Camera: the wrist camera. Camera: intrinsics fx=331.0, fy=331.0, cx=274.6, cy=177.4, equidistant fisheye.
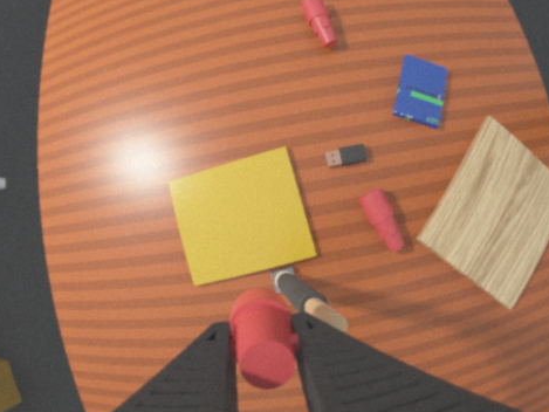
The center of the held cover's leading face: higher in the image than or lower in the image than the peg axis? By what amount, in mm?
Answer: Higher, 6.6 mm

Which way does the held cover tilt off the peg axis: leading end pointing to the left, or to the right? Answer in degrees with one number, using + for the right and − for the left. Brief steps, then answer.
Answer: Leading end at (260,314)
50 mm back along its center line: (267,365)
If it were straight, that would be at (276,364)
The difference has a component of 8.9 px to the left
At about 4.44 px/mm, that's 8.9 / 4.44 = 2.0 mm
Its back end leans asin(2.0 / 50) = 2° that way, so its leading end points to the right
Answer: 2

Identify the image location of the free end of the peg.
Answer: (336,326)

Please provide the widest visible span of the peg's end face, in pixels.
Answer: 21 px

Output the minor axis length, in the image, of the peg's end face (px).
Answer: 19 px

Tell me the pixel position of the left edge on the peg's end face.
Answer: (326,327)

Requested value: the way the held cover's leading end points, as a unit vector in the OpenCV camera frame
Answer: [-0.08, 0.17, 0.98]

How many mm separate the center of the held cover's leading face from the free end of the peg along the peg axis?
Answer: 1.0 mm

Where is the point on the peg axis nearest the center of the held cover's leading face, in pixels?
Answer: (337,327)

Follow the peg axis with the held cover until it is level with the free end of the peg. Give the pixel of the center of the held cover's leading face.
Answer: (260,314)

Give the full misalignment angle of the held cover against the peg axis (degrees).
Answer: 2°
